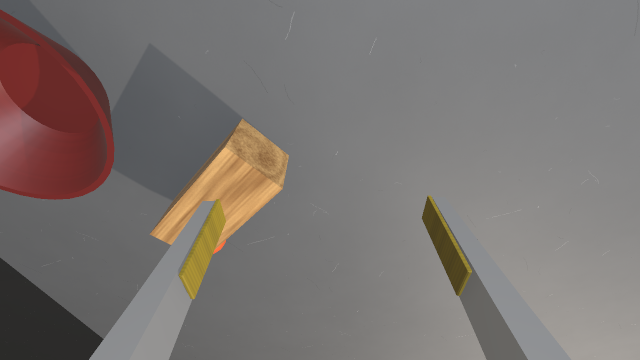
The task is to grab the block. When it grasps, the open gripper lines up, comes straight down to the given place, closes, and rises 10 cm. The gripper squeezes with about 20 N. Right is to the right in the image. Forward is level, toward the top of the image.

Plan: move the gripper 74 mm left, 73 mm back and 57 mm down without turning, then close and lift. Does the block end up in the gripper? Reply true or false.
false

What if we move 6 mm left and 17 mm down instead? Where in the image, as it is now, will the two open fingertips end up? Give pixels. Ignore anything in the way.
[220, 187] and [400, 184]

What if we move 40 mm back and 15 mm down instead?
[244, 245] and [400, 243]

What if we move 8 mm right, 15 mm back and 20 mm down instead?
[254, 206] and [421, 203]
